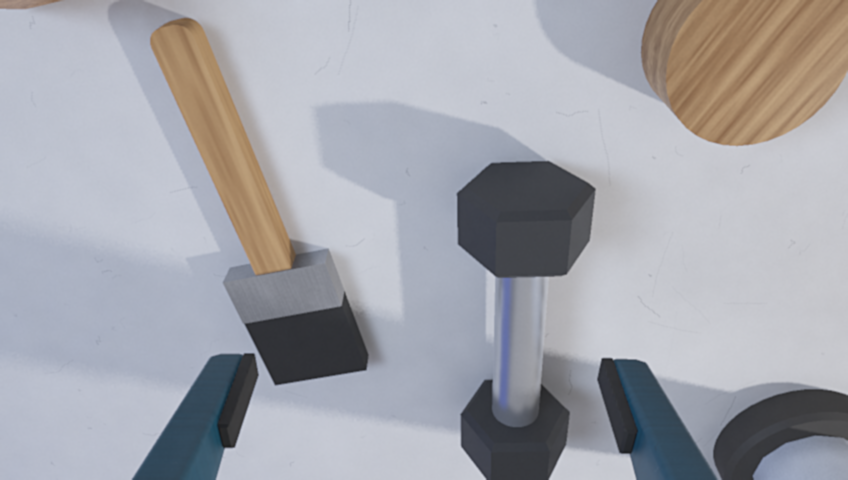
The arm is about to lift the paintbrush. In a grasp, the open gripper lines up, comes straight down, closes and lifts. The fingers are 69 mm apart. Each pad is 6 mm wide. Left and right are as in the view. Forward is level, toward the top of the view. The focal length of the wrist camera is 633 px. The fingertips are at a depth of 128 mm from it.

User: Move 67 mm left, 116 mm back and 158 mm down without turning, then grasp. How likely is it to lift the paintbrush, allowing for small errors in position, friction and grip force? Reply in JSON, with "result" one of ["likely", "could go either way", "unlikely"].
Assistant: {"result": "likely"}

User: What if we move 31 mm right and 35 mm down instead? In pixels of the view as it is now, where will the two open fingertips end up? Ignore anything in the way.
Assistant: (416, 265) and (694, 269)
